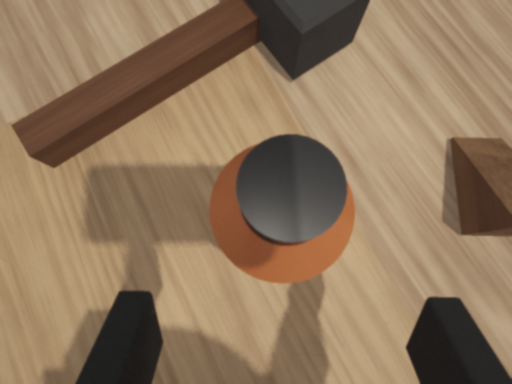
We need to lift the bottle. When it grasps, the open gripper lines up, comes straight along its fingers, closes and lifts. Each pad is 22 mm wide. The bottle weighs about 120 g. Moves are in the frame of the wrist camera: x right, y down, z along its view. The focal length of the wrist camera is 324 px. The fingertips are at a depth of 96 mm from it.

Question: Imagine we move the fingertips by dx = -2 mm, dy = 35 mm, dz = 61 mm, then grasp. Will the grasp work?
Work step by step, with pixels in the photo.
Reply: Open fingertips: [192, 341] and [349, 345]
Their height above the table: 16 mm
Way in: clear.
Between the pads: nothing. They close 33 mm to the side of it.
Answer: No.

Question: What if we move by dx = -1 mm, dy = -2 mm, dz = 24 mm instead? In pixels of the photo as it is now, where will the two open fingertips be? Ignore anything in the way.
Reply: [173, 286] and [379, 291]

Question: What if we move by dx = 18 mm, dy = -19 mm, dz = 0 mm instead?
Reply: [217, 255] and [473, 260]
